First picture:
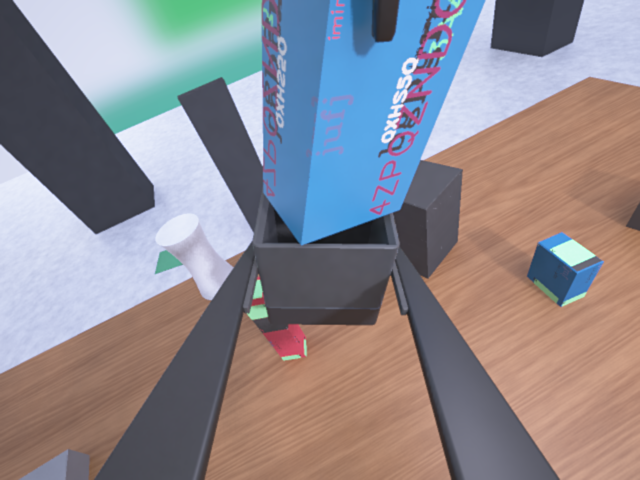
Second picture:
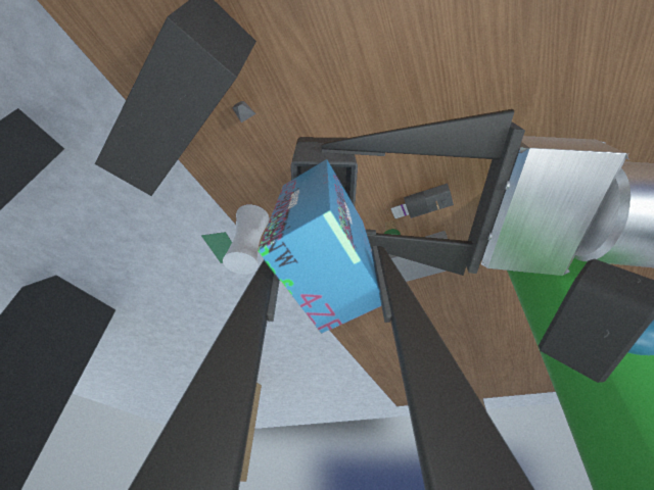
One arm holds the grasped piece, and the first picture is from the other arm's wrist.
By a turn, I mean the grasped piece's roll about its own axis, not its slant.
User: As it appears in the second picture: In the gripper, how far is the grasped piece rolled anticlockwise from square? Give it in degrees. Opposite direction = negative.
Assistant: 31

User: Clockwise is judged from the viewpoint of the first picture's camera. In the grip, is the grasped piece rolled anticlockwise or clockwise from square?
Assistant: anticlockwise

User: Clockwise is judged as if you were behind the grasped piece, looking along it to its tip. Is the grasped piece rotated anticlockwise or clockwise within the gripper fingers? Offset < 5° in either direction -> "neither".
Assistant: anticlockwise

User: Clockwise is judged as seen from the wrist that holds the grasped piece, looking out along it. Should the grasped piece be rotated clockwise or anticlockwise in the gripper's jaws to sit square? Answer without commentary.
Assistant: clockwise
